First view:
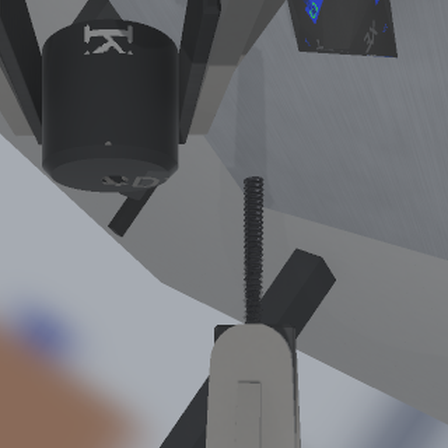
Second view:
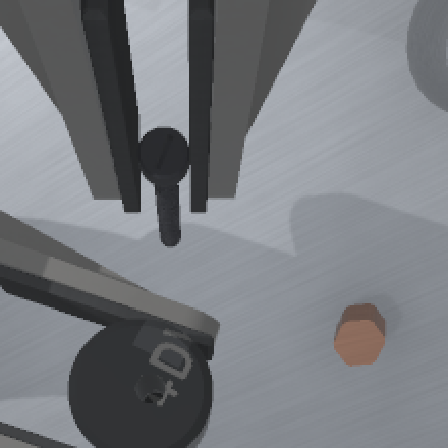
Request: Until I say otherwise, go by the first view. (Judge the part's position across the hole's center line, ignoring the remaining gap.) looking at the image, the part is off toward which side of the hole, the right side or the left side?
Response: the right side
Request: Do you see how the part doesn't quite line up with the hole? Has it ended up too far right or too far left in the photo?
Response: It's ended up too far right.
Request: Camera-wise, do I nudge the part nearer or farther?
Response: farther
